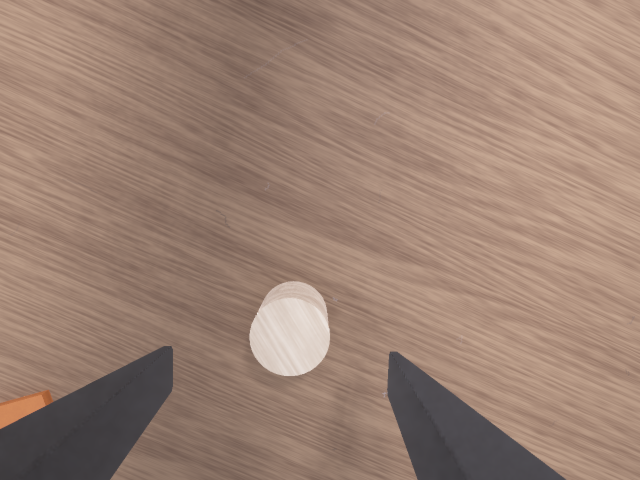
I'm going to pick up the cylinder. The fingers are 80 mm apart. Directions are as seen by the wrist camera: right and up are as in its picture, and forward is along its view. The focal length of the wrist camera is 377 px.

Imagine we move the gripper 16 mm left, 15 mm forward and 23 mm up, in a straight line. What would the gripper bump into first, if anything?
Nothing
